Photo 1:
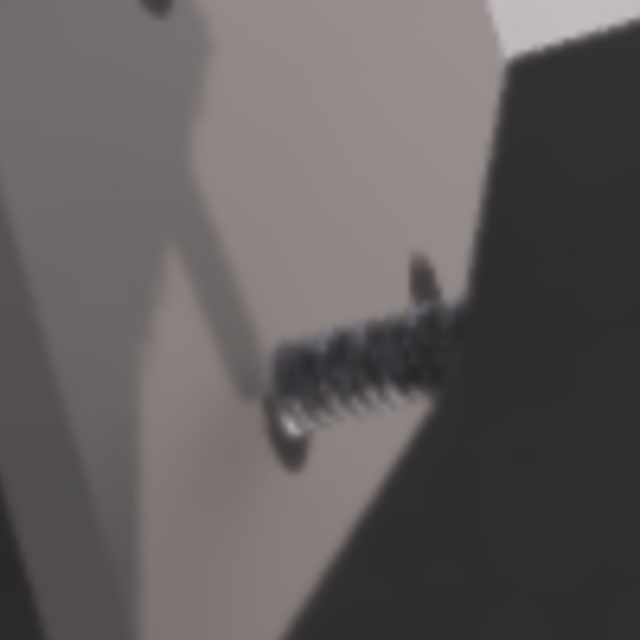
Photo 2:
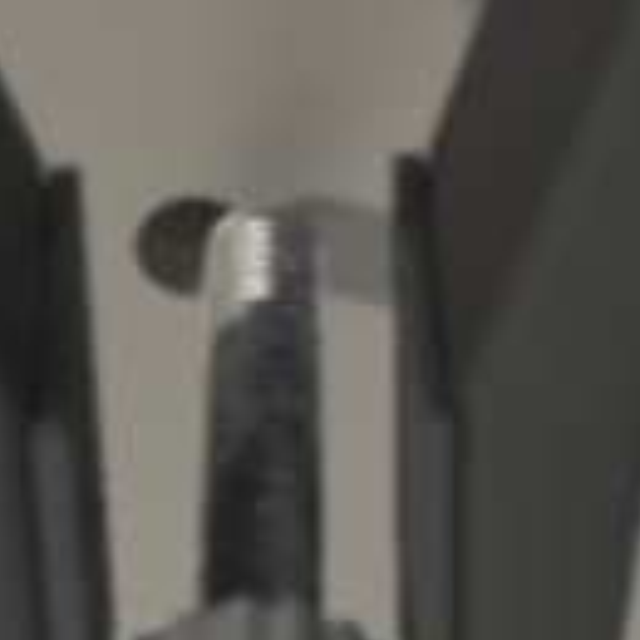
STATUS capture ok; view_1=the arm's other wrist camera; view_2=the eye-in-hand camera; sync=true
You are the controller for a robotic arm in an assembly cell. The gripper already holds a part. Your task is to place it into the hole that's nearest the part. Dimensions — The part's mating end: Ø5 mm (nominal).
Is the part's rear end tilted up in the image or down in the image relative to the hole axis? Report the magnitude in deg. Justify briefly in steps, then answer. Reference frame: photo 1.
Leading end at [287, 388]
10 mm back along its center line: [465, 342]
If it were straight, that would be at [463, 338]
The difference has a component of 4.2 px down in the image
At about 20.17 px/mm, that's 4.2 / 20.17 = 0.2 mm
Its rear end leans asin(0.2 / 10) = 1° that way, so its leading end points up in the image
Final answer: 1° down

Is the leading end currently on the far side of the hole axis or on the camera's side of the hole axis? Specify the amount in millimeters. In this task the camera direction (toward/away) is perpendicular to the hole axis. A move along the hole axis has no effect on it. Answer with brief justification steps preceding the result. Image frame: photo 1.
Photo 1: leading end at [287, 388], hole at [286, 423]
Photo 2: leading end at [264, 251], hole at [194, 247]
Let g be the gap along the axis, d the offset away from photo 1's camera, and s the offset downward in photo 1
s ≈ -1.7 mm
In photo 1 it looks 0.4 mm out along the axis: 0.91 g + 0.41 d = 0.4
In photo 2 it looks 3.0 mm across the axis (right is positive): -0.65 d - 0.76 s = 3.0
Solving: g = 1.6 mm, d = -2.6 mm
Final answer: 2.6 mm to the camera's side

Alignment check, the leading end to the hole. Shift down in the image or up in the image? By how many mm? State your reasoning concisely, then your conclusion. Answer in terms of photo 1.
Leading end at [287, 388], hole at [286, 423]
Gap along the axis ≈ 1.6 mm
Pushed straight in, it lands at [259, 395]
Its miss has a component of 33.5 px up in the image
Scale that way ≈ 19.75 px/mm
Offset = 33.5 / 19.75 = 1.7 mm
Final answer: 1.7 mm down
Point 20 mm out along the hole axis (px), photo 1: [637, 325]
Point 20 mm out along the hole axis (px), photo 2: [197, 540]
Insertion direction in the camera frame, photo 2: [-0.03, -0.63, 0.77]
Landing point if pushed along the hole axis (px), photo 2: [263, 230]
